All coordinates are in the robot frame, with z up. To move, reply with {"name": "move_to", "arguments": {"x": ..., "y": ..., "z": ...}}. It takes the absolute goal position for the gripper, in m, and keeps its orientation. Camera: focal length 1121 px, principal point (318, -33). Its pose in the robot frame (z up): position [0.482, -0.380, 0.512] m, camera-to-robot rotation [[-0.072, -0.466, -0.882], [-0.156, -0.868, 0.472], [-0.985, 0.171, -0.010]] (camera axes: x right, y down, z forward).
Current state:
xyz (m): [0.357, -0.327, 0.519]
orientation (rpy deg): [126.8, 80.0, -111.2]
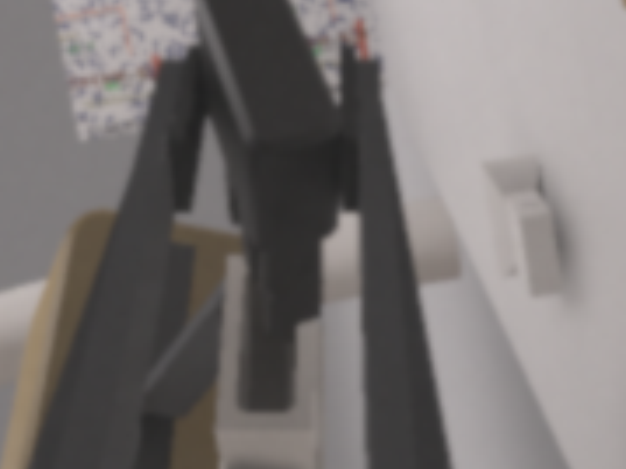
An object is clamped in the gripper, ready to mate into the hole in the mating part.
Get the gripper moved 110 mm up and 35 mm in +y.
{"name": "move_to", "arguments": {"x": 0.357, "y": -0.292, "z": 0.629}}
